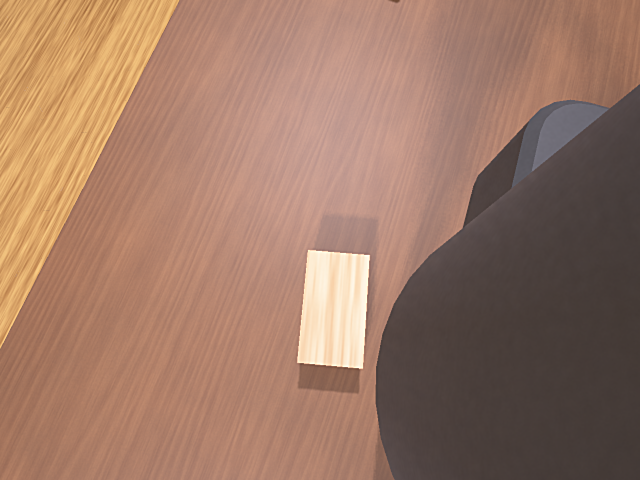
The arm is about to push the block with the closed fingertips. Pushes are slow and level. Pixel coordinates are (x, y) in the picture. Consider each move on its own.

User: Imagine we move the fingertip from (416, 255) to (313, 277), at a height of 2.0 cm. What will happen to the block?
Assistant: It slides, and turns counterclockwise by about 50° (seen from above).

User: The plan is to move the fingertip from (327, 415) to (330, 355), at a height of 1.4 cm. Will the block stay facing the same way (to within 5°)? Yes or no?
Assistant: Yes

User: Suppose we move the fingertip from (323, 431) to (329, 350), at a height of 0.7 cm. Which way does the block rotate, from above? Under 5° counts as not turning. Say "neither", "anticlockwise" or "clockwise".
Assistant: neither
